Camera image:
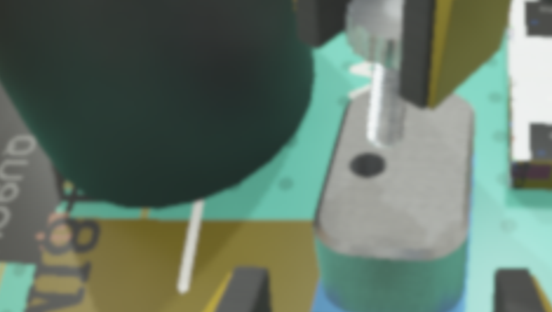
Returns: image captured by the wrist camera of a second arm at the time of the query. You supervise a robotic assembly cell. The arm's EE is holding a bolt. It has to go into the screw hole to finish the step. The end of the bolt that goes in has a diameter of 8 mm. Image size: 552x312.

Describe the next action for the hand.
Tilt the bolt's tail end 7 degrees left and 2 degrees to the far side, pivoting on its tip. Move the bolt 3.9 mm left and 12.1 mm to the far side. Then slide it straight in.
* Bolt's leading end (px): (383, 136)
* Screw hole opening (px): (367, 165)
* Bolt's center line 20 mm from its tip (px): (393, 58)
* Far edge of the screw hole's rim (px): (367, 152)
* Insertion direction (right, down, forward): [0.02, 0.80, 0.60]
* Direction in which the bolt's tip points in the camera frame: [-0.10, 0.77, 0.62]
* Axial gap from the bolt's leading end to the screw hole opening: 18.8 mm
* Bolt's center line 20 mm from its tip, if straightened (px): (380, 56)
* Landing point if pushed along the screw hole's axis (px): (386, 199)
